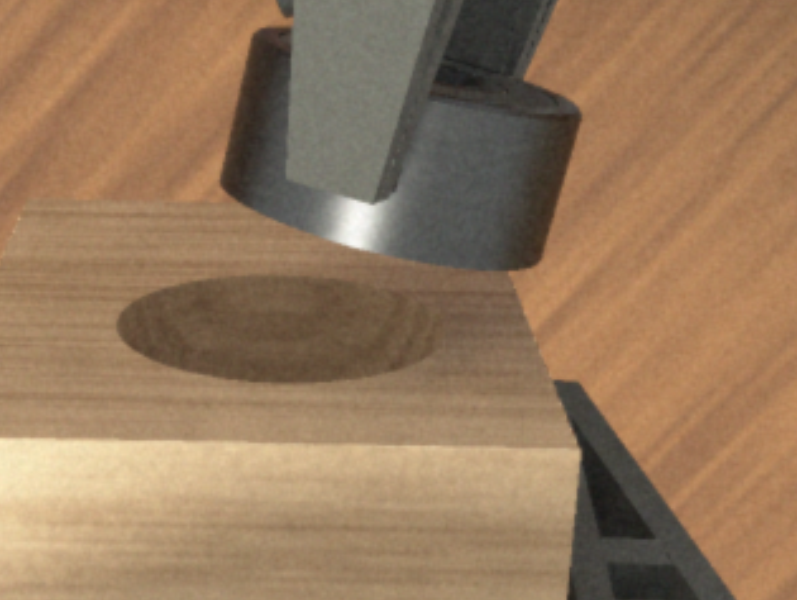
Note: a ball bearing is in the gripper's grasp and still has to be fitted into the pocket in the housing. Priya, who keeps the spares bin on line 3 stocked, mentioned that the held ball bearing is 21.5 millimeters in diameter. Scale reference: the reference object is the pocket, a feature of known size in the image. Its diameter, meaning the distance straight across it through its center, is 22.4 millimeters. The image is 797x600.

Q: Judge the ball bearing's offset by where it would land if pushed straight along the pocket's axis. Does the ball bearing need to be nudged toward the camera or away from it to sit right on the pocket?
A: Away from it

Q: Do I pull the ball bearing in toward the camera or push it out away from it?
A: Push it out away from the camera, 2.1 mm.

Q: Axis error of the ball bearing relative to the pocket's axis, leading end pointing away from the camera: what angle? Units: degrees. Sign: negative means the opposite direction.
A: -4

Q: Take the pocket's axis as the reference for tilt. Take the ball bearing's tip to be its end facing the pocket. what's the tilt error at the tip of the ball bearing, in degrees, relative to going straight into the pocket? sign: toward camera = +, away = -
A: +4°
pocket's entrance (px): (280, 324)
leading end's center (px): (380, 217)
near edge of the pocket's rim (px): (274, 383)
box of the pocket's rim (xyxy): [116, 275, 445, 383]
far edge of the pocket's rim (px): (286, 275)
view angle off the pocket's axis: 71°
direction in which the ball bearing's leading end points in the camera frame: [-0.22, 0.92, 0.33]
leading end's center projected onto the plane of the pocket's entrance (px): (374, 338)
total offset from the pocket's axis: 6.7 mm
